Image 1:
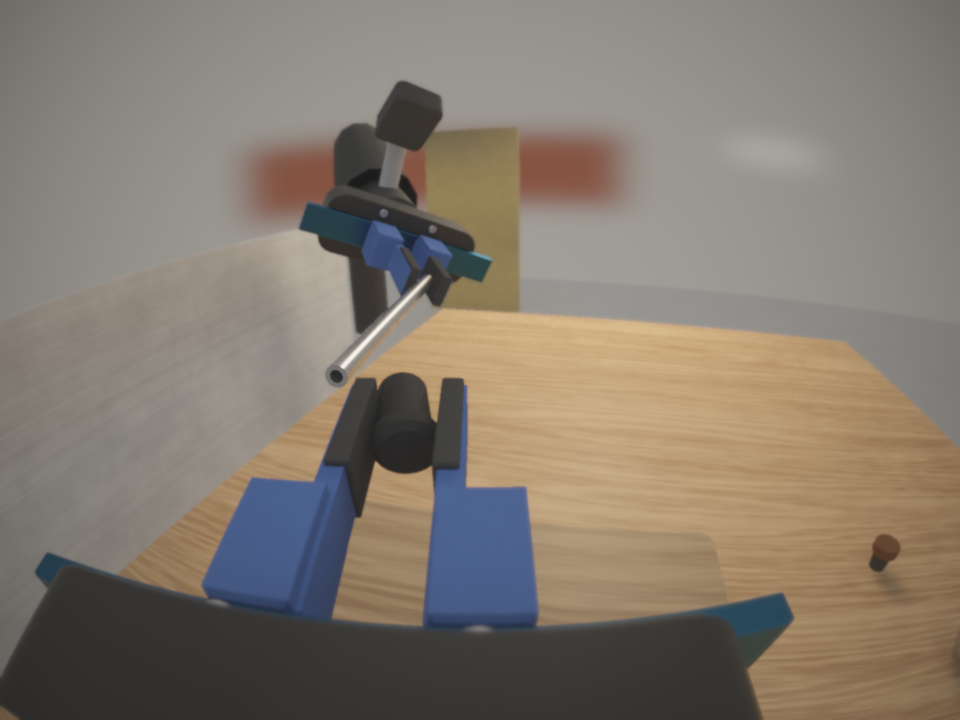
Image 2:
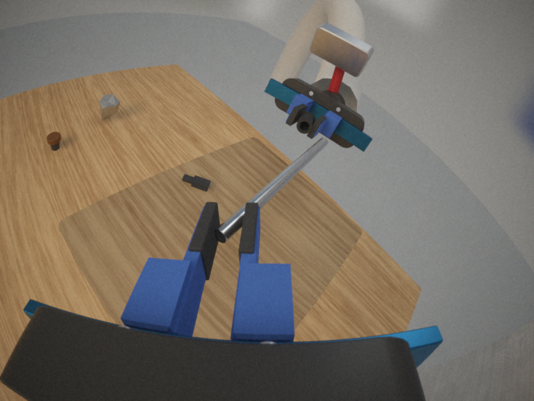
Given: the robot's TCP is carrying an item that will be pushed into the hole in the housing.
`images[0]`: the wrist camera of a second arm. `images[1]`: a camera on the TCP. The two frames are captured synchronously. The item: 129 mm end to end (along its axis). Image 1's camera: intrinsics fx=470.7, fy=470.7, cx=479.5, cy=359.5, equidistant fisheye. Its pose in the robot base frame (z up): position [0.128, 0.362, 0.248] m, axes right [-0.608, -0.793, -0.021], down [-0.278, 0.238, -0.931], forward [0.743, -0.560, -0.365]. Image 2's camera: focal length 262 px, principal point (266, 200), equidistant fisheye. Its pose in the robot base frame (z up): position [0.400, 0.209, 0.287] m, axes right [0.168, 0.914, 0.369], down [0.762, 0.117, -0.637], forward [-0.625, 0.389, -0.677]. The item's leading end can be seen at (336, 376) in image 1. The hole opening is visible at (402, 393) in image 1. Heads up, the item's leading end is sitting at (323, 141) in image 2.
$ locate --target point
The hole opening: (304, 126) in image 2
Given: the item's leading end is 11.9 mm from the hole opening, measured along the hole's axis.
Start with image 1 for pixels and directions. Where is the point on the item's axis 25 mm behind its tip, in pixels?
(364, 346)
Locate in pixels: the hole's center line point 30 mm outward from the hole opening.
(399, 341)
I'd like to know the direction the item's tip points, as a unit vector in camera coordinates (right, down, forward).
[-0.10, 0.37, -0.93]
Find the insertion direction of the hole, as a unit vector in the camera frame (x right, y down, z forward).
[0.18, 0.49, -0.85]
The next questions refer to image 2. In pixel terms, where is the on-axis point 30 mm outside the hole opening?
(301, 137)
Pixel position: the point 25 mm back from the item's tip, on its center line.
(312, 152)
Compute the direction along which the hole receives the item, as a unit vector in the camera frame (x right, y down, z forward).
[0.21, -0.52, 0.83]
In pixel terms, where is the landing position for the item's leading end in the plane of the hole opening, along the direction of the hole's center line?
(323, 137)
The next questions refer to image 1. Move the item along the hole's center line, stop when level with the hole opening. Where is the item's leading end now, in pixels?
(332, 400)
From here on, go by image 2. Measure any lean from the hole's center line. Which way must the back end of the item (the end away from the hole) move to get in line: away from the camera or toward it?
Toward it
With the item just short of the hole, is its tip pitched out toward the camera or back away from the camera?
Out toward the camera
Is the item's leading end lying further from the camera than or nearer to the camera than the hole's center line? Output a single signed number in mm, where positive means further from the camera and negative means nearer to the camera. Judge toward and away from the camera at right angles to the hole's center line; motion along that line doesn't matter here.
6.4
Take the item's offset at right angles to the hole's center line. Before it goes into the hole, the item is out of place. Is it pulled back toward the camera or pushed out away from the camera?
Pushed out
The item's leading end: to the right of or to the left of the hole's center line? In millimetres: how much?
17.5 mm right
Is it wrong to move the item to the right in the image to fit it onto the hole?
Yes
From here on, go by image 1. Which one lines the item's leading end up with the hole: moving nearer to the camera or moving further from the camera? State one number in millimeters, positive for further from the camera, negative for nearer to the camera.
-3.1
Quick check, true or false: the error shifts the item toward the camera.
False
